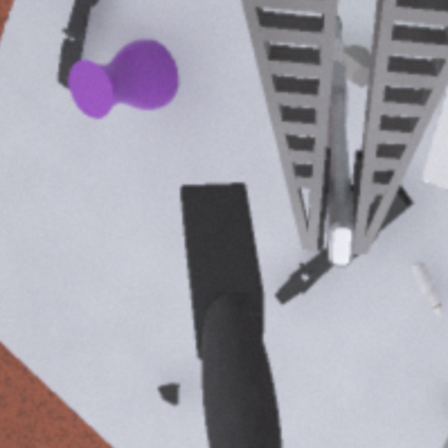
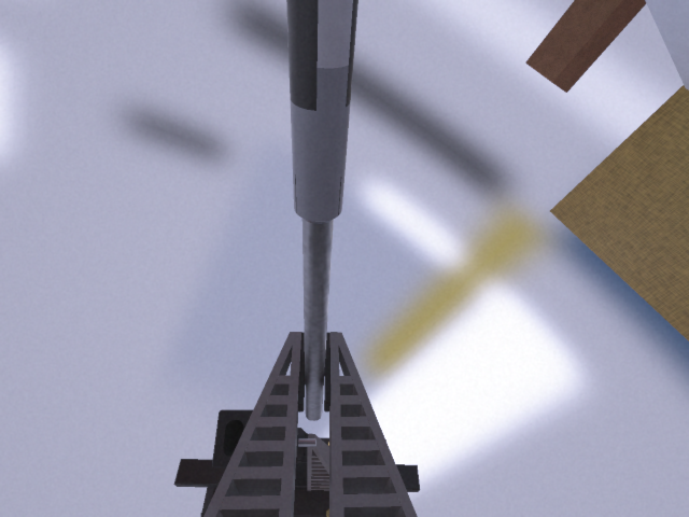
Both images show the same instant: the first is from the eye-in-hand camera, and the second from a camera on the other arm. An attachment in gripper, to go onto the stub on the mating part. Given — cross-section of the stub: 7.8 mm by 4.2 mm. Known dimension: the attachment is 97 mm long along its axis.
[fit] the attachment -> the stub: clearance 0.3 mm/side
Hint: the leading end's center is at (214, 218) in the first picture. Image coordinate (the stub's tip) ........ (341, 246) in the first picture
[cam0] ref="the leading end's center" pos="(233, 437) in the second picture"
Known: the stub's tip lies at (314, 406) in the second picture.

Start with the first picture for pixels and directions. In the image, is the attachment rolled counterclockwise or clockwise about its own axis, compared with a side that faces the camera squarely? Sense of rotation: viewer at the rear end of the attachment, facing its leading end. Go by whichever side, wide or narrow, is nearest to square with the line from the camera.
clockwise
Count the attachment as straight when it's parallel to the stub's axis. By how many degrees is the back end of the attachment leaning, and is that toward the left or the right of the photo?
10.2°, toward the right.
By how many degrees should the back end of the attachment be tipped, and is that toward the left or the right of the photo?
10.2°, toward the left.
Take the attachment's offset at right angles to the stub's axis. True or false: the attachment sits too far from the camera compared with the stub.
False
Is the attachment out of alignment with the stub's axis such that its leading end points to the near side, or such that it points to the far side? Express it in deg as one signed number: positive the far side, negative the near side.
-17.4
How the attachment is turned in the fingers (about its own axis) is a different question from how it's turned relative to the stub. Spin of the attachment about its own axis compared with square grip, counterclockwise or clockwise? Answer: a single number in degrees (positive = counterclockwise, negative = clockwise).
-1.5
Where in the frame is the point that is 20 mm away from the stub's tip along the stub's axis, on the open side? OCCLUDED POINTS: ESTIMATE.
(345, 309)
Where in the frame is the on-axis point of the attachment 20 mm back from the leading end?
(228, 319)
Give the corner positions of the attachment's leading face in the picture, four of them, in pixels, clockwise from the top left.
(178, 183), (246, 180), (246, 249), (185, 253)
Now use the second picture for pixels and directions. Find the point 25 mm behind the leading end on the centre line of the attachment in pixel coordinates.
(262, 440)
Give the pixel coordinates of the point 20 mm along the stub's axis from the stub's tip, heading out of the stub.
(313, 435)
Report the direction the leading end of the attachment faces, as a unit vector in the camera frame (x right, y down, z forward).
[-0.10, -0.44, -0.89]
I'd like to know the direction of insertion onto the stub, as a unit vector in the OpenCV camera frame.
[0.07, -0.69, -0.72]
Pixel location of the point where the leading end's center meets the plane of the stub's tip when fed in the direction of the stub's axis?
(230, 429)
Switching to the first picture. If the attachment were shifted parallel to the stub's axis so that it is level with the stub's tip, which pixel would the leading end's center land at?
(217, 202)
